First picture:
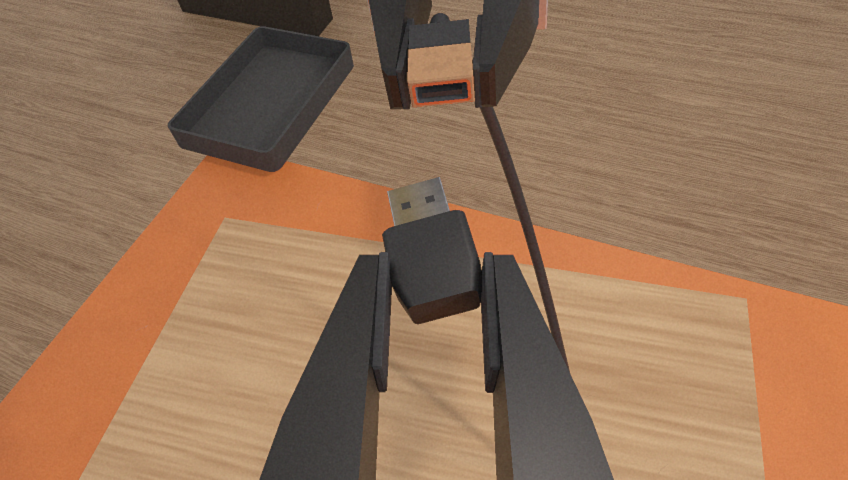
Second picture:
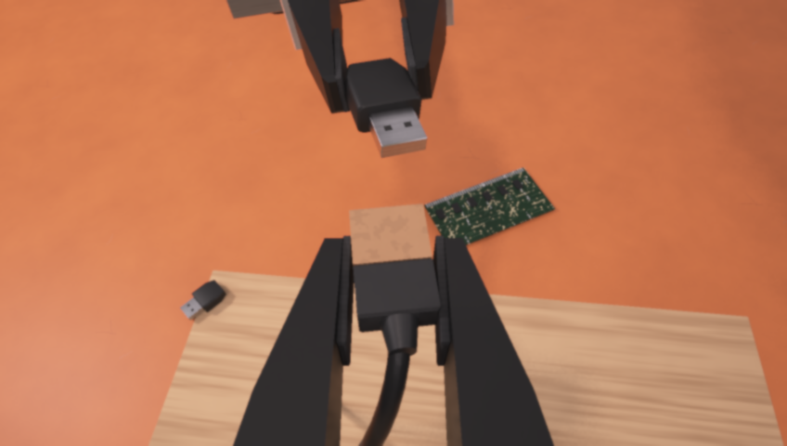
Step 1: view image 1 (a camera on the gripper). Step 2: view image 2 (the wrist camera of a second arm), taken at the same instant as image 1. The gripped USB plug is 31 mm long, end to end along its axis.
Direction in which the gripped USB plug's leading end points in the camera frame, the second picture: [0.30, 0.78, -0.55]
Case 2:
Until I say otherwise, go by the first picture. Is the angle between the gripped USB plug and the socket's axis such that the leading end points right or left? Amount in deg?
Left, 11 deg
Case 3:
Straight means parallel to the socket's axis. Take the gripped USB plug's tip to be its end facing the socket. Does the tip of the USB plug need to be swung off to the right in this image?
Yes.
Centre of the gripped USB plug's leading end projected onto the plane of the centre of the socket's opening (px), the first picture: (416, 116)
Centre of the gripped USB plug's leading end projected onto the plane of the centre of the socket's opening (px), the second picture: (417, 230)
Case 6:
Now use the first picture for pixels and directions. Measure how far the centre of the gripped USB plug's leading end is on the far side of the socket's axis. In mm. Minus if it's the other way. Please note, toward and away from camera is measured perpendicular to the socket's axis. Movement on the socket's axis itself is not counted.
7
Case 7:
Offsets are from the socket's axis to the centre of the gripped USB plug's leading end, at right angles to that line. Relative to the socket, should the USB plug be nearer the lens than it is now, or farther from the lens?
Nearer
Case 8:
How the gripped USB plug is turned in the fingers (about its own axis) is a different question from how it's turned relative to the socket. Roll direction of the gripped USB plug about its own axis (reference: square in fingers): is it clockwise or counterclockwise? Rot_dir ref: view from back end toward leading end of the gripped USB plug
Counterclockwise
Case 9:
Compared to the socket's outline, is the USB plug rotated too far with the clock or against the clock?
against
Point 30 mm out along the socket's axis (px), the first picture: (443, 185)
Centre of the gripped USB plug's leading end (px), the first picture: (415, 189)
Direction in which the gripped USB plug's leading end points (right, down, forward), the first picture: [-0.19, -0.78, 0.60]
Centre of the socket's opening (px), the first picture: (441, 92)
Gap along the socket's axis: 24 mm
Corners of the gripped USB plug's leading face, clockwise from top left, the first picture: (386, 190), (439, 175), (442, 189), (391, 203)
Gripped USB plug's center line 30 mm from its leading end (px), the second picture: (371, 73)
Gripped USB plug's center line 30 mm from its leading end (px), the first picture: (444, 304)
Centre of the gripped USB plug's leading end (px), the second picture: (404, 148)
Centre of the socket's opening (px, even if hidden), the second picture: (386, 216)
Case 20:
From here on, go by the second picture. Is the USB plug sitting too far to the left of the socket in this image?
No
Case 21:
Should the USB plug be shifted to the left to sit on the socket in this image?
Yes
